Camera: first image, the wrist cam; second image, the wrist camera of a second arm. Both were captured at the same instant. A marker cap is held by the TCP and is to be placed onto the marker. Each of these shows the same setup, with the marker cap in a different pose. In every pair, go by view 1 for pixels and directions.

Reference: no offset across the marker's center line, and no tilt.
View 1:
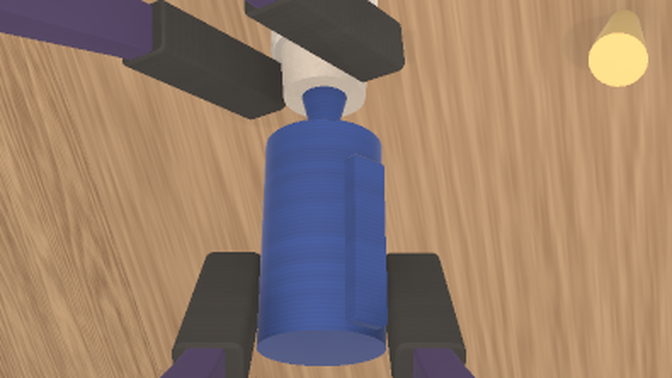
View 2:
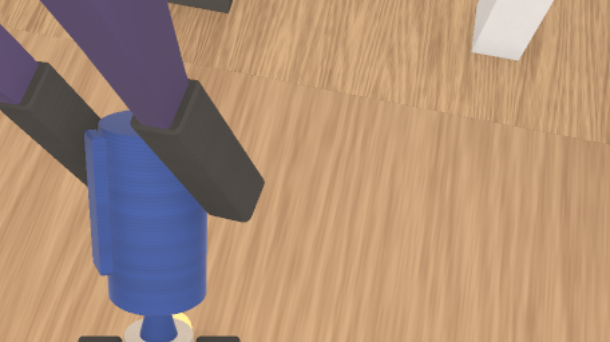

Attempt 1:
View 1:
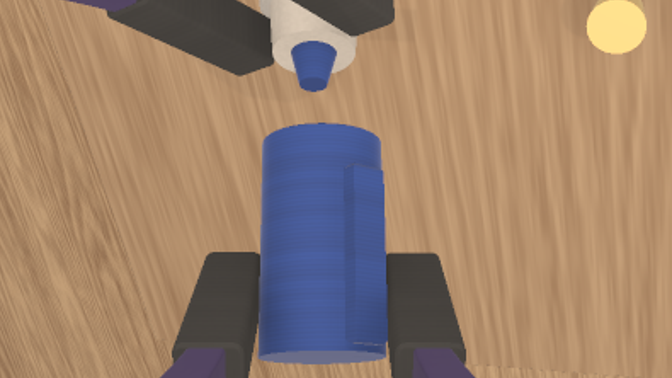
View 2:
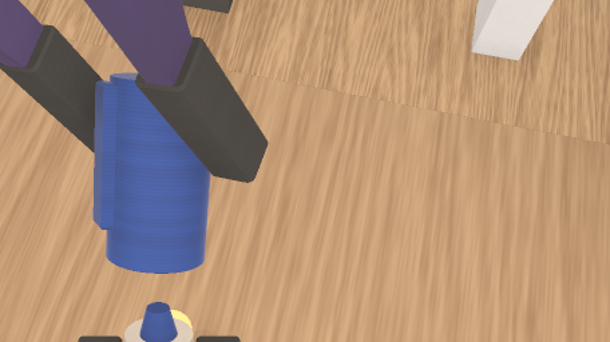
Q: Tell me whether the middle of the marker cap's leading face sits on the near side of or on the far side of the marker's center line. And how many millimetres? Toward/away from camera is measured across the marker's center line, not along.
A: 2 mm to the far side
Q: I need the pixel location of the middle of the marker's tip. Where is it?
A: (313, 84)
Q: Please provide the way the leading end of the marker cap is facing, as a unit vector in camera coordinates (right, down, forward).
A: [-0.01, -0.95, 0.32]

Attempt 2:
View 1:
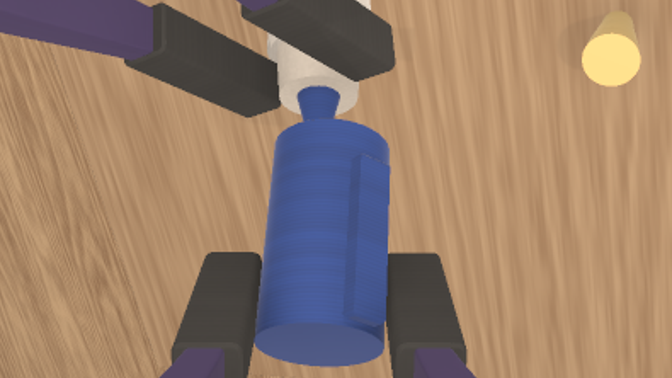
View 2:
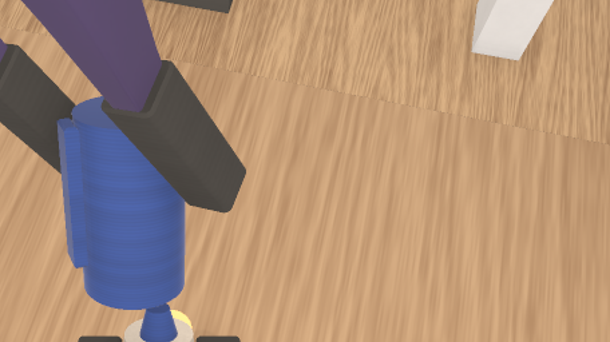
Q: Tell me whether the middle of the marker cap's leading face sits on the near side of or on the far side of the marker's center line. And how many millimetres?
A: 4 mm to the near side
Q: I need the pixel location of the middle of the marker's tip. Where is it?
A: (318, 126)
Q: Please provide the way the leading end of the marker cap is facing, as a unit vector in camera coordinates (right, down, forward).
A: [0.05, -0.85, 0.52]

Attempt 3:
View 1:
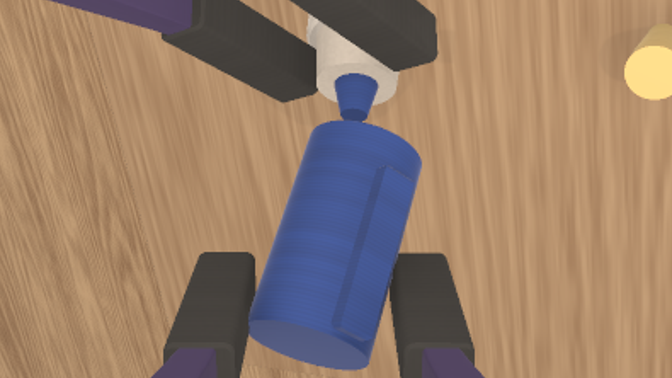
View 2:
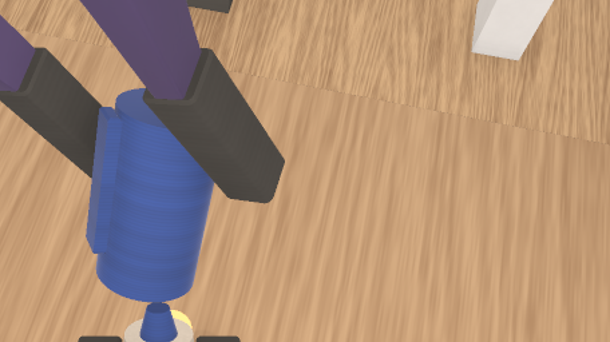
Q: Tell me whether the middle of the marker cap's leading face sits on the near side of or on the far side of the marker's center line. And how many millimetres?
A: 1 mm to the near side
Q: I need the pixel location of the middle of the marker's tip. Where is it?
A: (353, 115)
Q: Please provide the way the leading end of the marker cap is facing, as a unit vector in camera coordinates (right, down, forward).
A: [0.27, -0.85, 0.46]
